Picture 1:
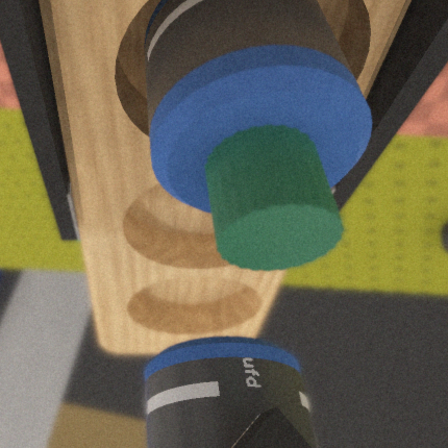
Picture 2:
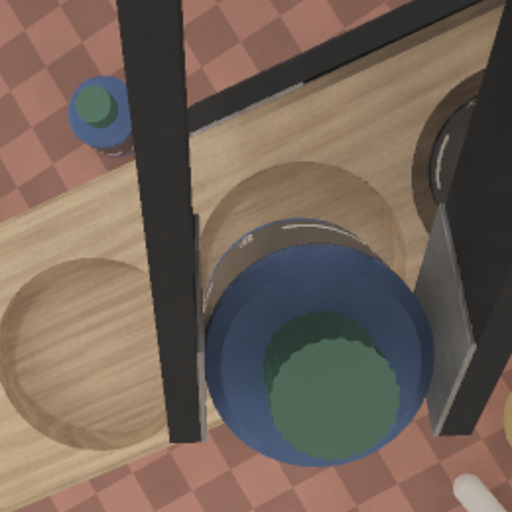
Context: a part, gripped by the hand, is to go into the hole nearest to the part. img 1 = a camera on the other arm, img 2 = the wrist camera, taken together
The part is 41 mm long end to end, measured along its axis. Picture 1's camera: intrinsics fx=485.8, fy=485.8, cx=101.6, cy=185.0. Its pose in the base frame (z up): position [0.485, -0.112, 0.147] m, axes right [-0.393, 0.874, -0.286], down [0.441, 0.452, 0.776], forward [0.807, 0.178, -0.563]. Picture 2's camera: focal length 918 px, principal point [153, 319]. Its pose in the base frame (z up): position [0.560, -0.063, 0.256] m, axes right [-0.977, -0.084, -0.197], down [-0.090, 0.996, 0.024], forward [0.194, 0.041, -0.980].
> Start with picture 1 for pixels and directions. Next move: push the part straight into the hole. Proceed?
Yes. It's lined up and straight, so guide it straight in.
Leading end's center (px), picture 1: [218, 360]
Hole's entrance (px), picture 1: [208, 225]
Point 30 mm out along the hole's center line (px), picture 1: [227, 361]
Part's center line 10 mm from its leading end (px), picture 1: [225, 417]
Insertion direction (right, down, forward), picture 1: [0.02, -0.77, 0.63]
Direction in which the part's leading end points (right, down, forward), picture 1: [0.02, -0.77, 0.63]
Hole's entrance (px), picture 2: [300, 267]
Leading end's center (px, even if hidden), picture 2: [296, 308]
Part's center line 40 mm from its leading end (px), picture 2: [332, 396]
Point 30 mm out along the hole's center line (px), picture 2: [321, 307]
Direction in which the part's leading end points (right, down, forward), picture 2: [0.05, -0.25, 0.97]
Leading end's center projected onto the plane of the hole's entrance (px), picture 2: [280, 269]
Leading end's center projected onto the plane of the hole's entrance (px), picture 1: [202, 234]
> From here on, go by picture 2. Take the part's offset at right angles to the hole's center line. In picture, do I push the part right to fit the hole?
Yes
